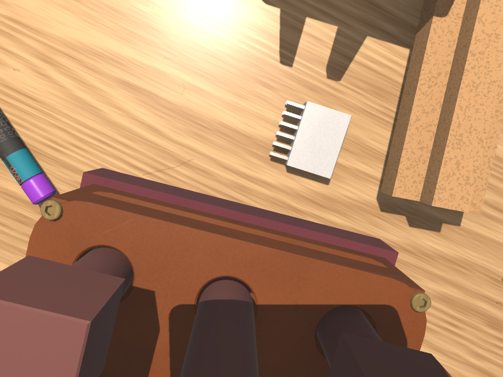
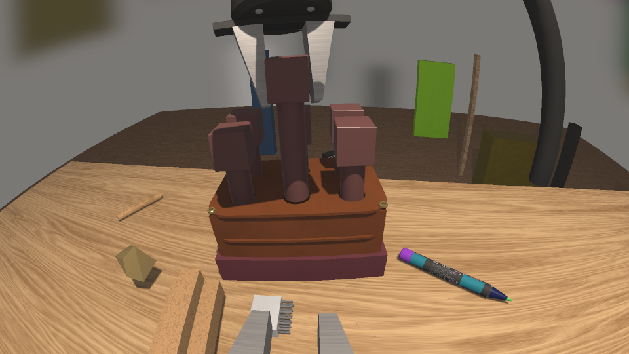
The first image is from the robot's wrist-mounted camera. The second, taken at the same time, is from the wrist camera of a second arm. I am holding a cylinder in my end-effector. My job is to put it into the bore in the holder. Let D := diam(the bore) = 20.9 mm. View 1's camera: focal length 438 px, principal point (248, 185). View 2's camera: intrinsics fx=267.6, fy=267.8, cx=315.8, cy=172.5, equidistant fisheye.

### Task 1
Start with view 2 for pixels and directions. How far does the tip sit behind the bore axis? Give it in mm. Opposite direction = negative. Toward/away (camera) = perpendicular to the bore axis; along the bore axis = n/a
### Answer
-0.5
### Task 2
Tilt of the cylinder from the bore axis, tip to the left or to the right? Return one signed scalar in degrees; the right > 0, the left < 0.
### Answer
0
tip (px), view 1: (226, 306)
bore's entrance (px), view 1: (226, 306)
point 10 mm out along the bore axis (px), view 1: (225, 318)
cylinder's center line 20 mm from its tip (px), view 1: (223, 331)
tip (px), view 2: (296, 195)
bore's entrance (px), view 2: (296, 196)
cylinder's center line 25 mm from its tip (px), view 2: (294, 166)
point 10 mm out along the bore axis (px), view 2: (295, 185)
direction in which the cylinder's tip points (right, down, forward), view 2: [0.03, 0.89, 0.46]
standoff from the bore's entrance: 1.1 mm
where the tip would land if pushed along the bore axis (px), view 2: (296, 196)
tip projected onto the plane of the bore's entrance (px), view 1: (226, 305)
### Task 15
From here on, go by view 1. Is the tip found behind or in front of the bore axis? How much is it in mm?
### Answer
in front, 0.5 mm
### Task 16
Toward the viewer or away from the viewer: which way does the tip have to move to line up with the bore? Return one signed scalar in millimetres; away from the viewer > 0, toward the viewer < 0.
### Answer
+0.5
